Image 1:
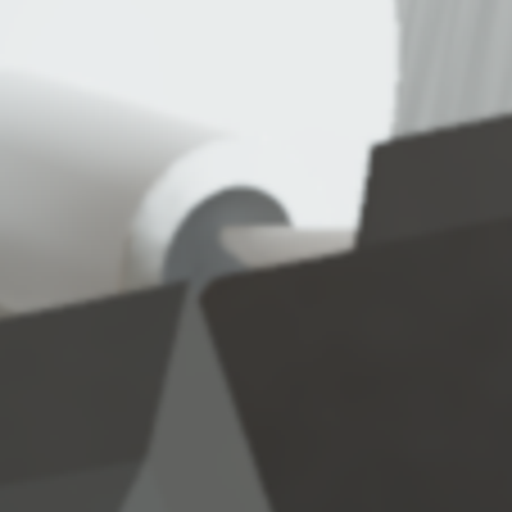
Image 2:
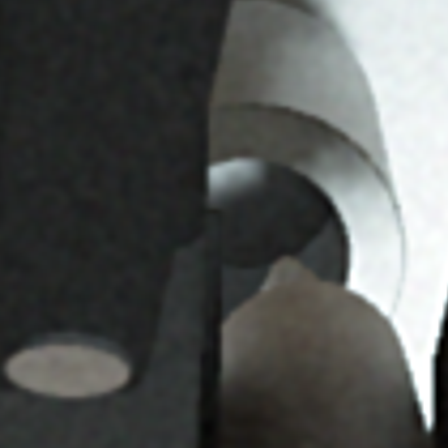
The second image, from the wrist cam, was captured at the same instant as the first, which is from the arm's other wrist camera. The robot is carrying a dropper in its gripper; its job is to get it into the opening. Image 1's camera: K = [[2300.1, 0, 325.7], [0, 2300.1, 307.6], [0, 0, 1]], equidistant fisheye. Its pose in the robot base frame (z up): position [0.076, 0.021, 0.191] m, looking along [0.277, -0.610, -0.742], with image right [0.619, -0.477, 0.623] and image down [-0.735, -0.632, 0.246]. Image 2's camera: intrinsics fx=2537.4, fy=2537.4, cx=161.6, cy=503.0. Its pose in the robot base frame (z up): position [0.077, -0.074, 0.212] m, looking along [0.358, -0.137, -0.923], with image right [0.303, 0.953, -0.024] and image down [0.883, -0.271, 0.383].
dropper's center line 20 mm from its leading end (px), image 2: [305, 368]
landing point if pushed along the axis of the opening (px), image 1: [228, 236]

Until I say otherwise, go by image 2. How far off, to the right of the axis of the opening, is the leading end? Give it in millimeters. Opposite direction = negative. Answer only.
3

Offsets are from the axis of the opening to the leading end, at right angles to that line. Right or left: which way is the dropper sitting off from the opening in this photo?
right
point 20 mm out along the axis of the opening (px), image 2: [251, 356]
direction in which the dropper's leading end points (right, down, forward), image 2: [-0.01, -0.38, 0.92]
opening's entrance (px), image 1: [231, 267]

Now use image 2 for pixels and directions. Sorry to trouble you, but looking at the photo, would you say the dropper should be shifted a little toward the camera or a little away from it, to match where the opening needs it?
toward

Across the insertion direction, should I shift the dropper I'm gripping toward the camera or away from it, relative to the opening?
I should shift it toward the camera.
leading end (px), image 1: [229, 237]
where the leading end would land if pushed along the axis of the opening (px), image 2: [287, 269]
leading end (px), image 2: [287, 270]
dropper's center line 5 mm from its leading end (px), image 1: [266, 249]
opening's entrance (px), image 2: [248, 260]

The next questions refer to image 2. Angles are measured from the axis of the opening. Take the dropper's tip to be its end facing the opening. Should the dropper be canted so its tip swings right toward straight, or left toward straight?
Right

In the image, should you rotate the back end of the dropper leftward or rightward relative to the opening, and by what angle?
Leftward, 1.9°
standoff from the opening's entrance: 0 mm
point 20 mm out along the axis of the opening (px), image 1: [389, 329]

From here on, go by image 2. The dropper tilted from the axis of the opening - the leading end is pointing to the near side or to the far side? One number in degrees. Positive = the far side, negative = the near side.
-0.2
